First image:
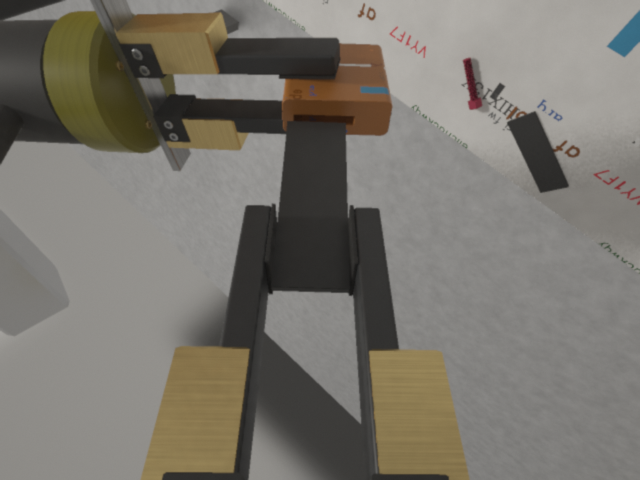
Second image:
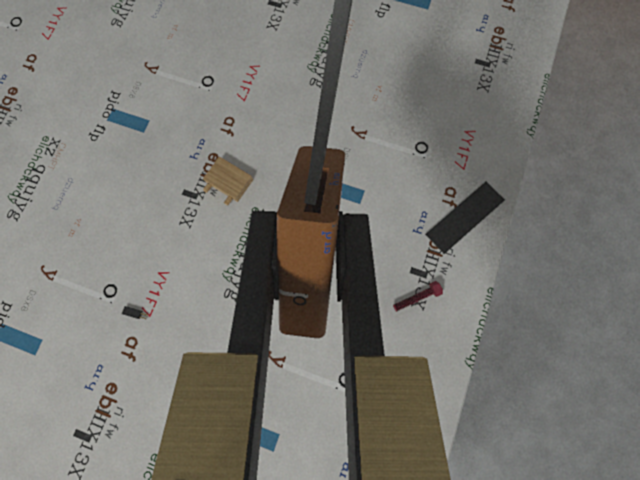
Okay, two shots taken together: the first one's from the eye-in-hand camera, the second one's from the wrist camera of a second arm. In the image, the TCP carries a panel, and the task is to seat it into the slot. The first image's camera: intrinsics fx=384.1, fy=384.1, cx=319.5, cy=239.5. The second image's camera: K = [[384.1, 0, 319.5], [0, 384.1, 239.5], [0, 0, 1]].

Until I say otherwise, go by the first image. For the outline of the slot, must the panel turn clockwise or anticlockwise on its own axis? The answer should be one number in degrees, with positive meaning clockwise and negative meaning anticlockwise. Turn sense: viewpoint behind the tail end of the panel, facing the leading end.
0

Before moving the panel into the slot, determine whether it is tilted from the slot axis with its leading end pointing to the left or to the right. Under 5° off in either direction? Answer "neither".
neither

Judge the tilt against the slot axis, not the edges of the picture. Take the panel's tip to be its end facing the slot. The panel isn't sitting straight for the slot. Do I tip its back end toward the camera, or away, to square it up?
Toward

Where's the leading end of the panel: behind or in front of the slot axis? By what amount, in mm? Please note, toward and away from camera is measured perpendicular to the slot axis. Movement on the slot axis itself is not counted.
in front, 0.7 mm

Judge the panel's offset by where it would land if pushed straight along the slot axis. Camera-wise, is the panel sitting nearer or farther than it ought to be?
nearer
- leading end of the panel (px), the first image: (316, 124)
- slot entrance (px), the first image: (323, 120)
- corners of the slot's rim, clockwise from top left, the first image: (293, 114), (354, 116), (353, 125), (293, 123)
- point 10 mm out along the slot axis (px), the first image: (323, 133)
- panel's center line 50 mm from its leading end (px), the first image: (313, 210)
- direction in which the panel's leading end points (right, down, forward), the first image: [0.02, -0.84, 0.54]
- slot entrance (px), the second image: (317, 188)
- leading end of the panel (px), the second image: (314, 181)
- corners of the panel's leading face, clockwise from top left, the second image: (314, 160), (324, 162), (315, 205), (304, 203)
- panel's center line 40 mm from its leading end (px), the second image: (336, 47)
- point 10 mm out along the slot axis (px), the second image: (318, 161)
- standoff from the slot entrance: 4.5 mm
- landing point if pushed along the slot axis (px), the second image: (314, 193)
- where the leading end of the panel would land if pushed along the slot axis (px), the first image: (316, 118)
